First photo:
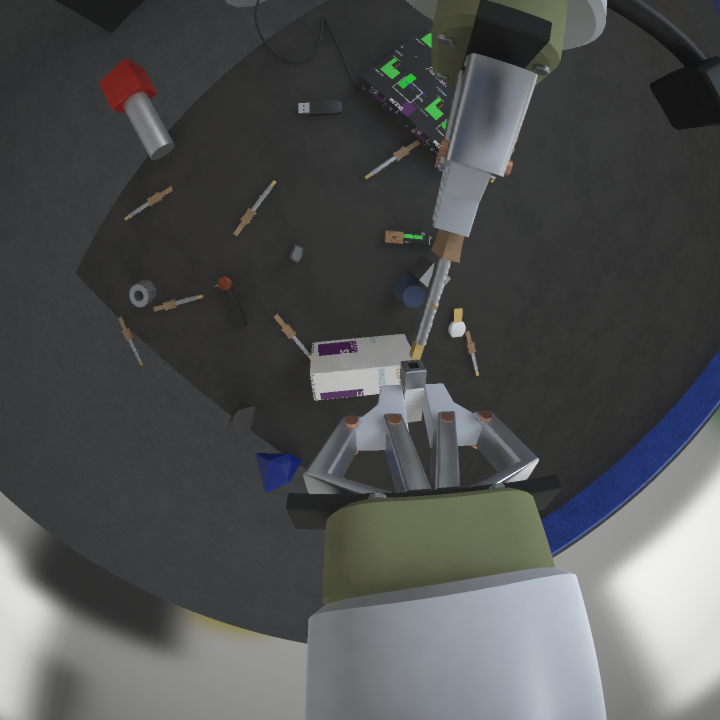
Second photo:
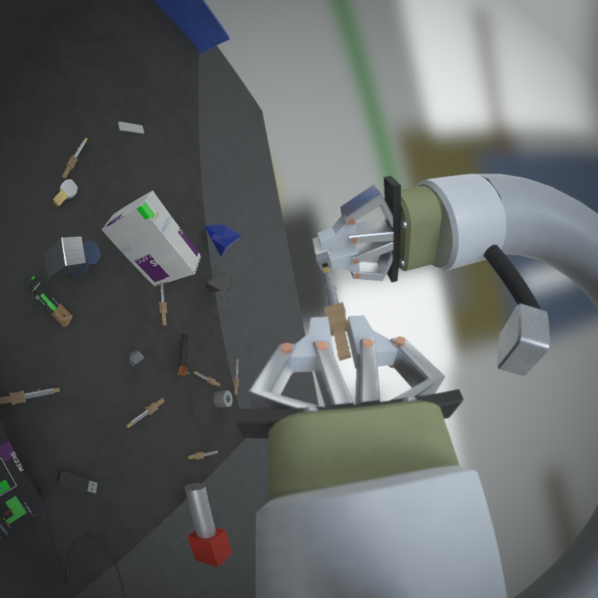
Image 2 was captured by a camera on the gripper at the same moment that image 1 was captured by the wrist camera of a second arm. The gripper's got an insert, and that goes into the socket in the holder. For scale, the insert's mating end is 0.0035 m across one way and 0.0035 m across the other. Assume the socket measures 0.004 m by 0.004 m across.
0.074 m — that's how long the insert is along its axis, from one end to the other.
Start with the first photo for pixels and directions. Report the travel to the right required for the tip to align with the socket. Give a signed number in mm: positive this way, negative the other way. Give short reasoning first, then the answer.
Tip at (414, 357), socket at (413, 365)
Gap along the axis ≈ 3.9 mm
Pushed straight in, it lands at (413, 365)
Its miss has a component of 0.3 px to the right
Scale that way ≈ 2.54 px/mm
Offset = 0.3 / 2.54 = 0.1 mm
Final answer: -0.1
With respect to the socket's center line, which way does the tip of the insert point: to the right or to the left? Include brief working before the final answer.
Tip at (414, 357)
30 mm back along its center line: (436, 284)
If it were straight, that would be at (418, 282)
The difference has a component of 18.0 px to the right
At about 2.9 px/mm, that's 18.0 / 2.9 = 6.2 mm
Its rear end leans asin(6.2 / 30) = 12° that way, so its tip points to the left
Final answer: left
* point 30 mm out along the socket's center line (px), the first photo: (417, 293)
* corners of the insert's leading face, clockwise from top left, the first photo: (408, 354), (417, 354), (419, 360), (411, 359)
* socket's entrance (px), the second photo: (325, 265)
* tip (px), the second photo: (326, 269)
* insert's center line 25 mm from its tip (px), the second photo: (331, 291)
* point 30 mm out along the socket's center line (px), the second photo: (332, 299)
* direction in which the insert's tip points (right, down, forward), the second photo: [-0.03, -0.61, 0.79]
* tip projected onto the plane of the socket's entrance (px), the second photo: (325, 265)
